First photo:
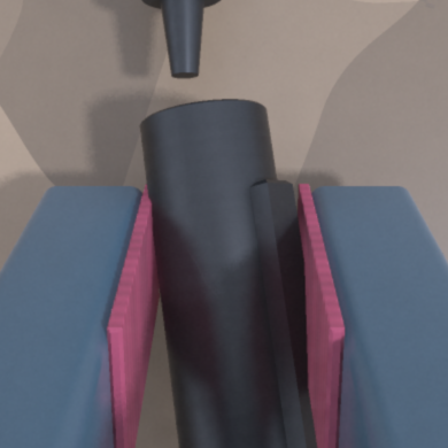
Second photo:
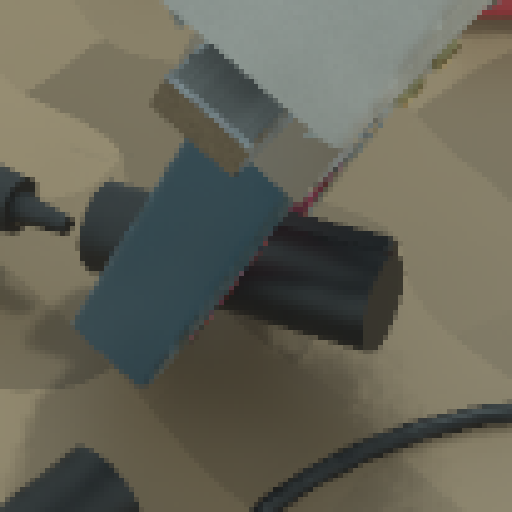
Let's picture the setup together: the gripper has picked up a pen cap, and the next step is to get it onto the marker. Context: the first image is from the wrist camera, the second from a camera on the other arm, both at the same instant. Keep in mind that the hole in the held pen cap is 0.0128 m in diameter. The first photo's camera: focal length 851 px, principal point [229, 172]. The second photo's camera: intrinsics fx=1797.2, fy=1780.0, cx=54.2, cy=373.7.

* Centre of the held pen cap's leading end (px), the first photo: [203, 117]
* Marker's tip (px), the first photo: [185, 75]
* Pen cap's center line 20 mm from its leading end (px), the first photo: [225, 280]
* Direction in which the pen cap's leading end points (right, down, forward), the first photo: [-0.14, -0.97, 0.18]
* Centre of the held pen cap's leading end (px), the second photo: [101, 226]
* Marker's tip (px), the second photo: [67, 226]
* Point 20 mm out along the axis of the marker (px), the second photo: [168, 268]
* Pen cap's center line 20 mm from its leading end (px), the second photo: [209, 256]
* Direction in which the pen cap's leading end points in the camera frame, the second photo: [-0.85, -0.28, 0.45]
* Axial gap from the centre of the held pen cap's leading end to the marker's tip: 5 mm
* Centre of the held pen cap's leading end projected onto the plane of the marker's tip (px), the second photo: [74, 215]
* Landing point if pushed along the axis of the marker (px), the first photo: [201, 73]
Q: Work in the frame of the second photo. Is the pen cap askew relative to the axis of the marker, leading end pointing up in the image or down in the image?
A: Down
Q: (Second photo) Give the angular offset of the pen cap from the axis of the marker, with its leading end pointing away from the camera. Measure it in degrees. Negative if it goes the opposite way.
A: -1
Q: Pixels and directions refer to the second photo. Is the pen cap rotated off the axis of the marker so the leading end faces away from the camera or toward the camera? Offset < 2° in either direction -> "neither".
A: neither
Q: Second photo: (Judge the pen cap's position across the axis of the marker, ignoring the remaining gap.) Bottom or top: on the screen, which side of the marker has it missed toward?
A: top
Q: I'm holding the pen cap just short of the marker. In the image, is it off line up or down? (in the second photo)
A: up
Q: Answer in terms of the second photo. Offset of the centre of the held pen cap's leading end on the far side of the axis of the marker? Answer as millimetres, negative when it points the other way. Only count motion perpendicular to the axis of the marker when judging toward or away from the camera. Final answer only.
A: +1
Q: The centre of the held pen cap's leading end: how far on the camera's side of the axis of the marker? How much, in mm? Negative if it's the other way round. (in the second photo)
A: -1
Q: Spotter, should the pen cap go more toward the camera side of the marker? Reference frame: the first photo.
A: No
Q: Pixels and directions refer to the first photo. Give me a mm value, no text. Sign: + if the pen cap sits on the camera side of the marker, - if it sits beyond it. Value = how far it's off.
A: 1
